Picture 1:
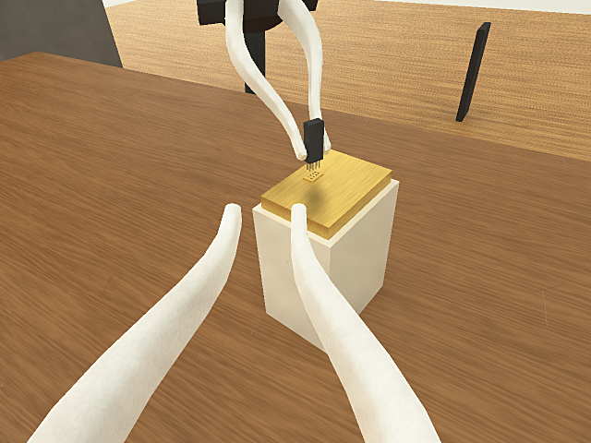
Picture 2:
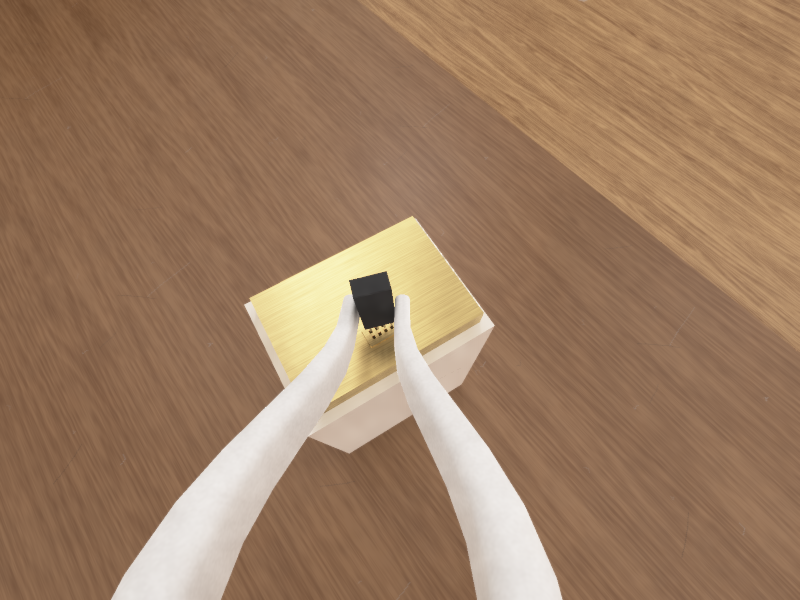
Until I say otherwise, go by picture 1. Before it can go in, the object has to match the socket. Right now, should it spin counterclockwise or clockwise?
counterclockwise

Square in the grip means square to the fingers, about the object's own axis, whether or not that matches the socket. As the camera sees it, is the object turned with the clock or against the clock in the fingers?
against

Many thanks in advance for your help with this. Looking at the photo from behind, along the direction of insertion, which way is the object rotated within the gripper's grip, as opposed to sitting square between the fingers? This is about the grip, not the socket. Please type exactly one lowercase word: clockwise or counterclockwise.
counterclockwise

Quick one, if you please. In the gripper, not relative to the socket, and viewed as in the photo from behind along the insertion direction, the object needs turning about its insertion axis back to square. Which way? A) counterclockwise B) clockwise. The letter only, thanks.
B
